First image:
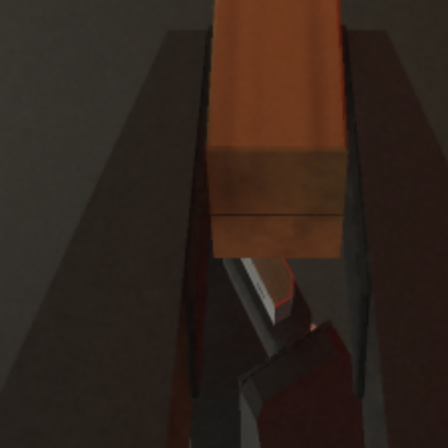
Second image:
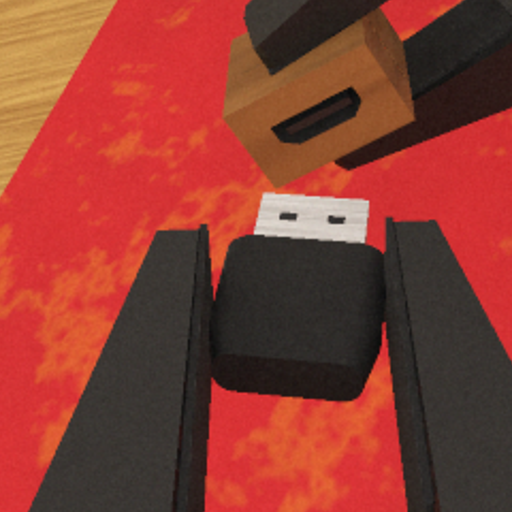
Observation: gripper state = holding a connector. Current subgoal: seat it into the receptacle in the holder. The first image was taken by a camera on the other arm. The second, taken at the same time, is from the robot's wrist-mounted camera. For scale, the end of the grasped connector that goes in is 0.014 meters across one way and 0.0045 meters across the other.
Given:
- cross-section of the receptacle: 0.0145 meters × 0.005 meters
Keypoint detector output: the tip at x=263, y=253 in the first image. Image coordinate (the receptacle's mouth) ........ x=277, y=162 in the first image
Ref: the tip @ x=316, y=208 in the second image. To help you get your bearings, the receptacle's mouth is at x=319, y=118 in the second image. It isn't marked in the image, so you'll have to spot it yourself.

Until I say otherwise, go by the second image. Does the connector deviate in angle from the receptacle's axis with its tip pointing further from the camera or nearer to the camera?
Nearer
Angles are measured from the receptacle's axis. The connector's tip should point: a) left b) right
a
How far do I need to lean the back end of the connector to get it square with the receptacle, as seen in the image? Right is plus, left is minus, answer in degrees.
8°
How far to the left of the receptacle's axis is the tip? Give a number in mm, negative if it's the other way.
1
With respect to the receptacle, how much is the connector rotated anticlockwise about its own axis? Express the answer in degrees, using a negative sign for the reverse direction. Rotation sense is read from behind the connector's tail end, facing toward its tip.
-30
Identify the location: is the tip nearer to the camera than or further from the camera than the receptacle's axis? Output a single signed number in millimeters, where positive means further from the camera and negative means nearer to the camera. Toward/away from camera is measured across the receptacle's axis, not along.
-2
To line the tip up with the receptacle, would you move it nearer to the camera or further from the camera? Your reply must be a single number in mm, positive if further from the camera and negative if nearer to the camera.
2
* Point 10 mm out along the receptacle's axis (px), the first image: x=277, y=202
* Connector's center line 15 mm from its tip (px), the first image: x=264, y=284
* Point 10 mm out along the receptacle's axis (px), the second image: x=320, y=158
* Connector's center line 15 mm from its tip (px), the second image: x=301, y=295
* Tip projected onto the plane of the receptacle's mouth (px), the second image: x=314, y=108
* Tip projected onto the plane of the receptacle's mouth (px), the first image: x=262, y=165
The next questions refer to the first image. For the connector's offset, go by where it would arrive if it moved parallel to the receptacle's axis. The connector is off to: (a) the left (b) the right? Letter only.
a
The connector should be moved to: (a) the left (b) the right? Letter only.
b
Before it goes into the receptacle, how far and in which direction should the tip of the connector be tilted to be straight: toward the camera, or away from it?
9° away from the camera
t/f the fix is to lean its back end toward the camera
true
